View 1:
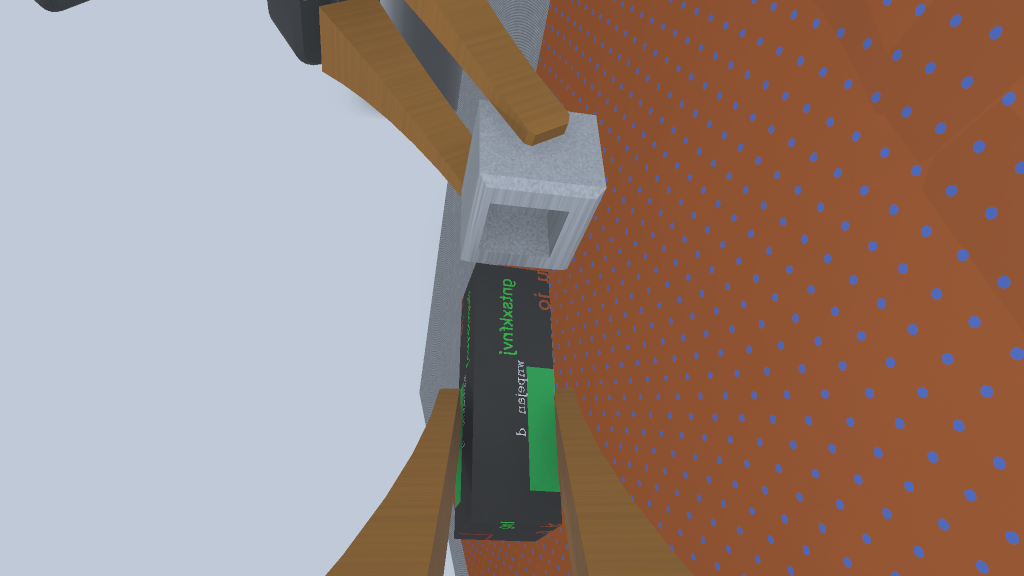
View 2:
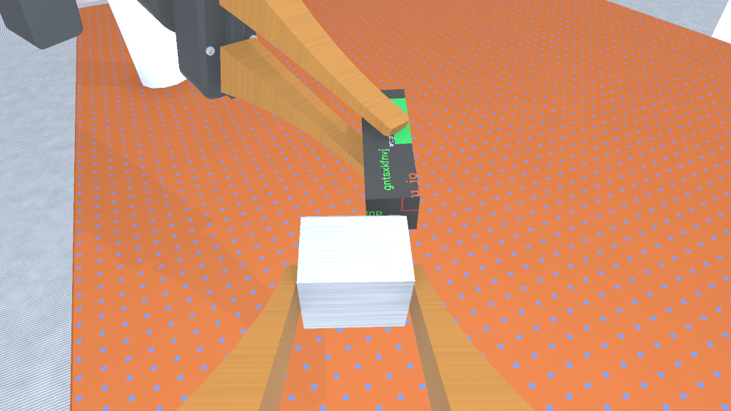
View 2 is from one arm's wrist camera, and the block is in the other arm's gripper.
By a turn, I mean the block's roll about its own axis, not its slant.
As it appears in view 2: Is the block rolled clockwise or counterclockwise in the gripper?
counterclockwise
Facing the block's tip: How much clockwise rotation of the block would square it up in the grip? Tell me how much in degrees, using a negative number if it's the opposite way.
15
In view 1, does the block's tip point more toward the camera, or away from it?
away
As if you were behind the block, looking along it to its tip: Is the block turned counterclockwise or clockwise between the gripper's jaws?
clockwise
